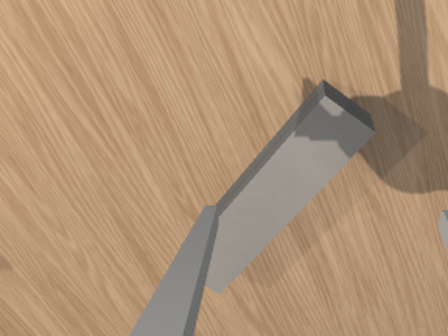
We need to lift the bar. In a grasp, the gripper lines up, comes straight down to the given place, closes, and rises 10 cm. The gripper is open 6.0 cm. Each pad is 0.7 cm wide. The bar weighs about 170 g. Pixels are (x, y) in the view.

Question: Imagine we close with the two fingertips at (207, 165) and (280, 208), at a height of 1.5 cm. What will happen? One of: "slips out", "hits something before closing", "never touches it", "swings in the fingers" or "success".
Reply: hits something before closing
